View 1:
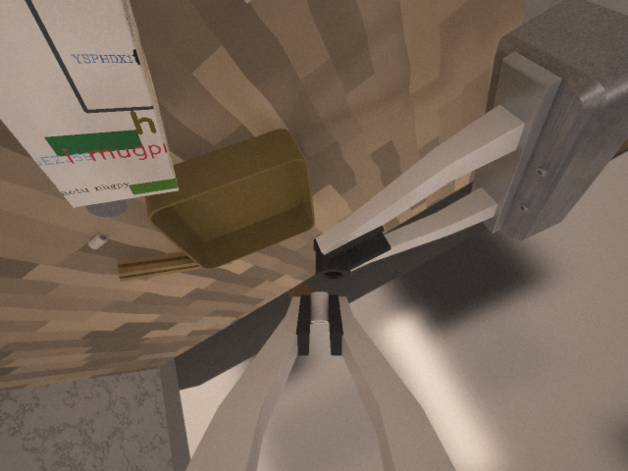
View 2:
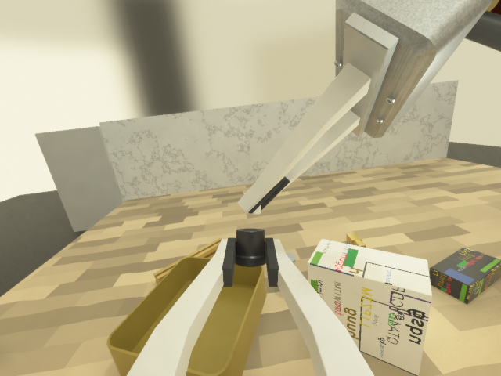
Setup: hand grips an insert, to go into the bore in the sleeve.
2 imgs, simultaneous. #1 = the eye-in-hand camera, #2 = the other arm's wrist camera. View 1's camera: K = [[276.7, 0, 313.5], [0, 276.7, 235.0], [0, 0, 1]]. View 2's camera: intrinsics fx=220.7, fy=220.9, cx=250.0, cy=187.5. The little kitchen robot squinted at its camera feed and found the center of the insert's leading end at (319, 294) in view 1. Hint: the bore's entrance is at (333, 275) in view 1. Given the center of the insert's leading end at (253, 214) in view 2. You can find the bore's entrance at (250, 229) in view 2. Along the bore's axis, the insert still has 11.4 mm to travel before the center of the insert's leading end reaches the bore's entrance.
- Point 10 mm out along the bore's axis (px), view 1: (333, 291)
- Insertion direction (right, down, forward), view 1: [0.01, -0.89, 0.45]
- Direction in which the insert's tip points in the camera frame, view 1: [0.01, -0.90, 0.44]
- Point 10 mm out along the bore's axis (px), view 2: (250, 216)
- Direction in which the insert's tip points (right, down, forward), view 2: [0.01, 1.00, -0.09]
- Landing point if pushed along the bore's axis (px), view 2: (253, 228)
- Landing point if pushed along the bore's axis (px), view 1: (319, 275)

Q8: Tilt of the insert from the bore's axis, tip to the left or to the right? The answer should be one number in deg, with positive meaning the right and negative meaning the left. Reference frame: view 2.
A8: 1

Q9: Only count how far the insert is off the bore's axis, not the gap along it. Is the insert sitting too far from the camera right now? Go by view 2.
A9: Yes

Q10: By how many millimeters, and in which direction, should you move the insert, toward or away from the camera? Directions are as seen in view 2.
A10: 8.0 mm toward the camera
